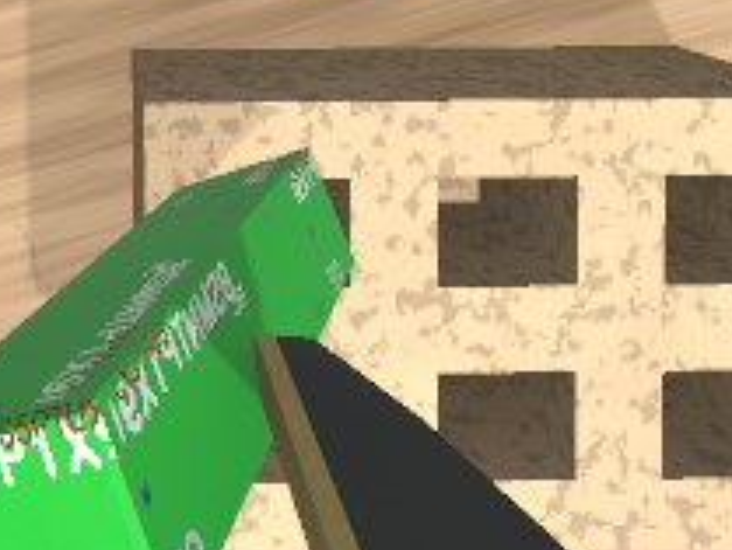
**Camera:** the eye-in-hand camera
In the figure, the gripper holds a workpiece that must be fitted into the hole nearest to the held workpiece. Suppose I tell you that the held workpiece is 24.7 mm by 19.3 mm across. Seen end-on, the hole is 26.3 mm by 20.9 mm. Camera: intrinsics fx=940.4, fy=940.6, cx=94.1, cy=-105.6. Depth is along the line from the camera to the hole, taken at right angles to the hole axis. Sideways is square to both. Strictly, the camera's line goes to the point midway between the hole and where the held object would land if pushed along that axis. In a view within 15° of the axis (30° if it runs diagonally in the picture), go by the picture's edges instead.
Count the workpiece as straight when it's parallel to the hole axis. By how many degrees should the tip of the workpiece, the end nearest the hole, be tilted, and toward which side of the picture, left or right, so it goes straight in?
21° to the left
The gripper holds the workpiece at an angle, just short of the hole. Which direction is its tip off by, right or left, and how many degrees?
Right, 21 degrees
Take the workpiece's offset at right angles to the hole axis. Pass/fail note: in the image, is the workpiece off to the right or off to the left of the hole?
Off to the left
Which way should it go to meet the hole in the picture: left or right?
Right
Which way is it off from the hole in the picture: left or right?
Left
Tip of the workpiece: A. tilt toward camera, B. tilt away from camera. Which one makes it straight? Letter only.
A
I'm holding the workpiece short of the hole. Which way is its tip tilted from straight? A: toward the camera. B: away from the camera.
B
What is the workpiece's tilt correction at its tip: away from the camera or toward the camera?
The tip needs 13° toward the camera.
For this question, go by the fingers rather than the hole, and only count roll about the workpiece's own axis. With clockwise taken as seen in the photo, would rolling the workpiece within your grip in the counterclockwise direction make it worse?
Yes
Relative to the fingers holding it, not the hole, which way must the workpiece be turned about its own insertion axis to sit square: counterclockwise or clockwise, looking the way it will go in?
Clockwise
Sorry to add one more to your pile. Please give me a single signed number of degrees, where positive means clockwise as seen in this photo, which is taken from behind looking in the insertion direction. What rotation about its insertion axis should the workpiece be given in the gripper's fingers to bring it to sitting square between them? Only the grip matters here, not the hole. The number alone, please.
23
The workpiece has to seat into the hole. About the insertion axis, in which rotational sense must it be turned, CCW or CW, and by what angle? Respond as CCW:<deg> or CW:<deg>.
CW:23
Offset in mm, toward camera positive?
11 mm
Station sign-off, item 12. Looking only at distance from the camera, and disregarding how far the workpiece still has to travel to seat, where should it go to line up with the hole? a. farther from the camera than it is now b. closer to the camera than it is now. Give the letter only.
a
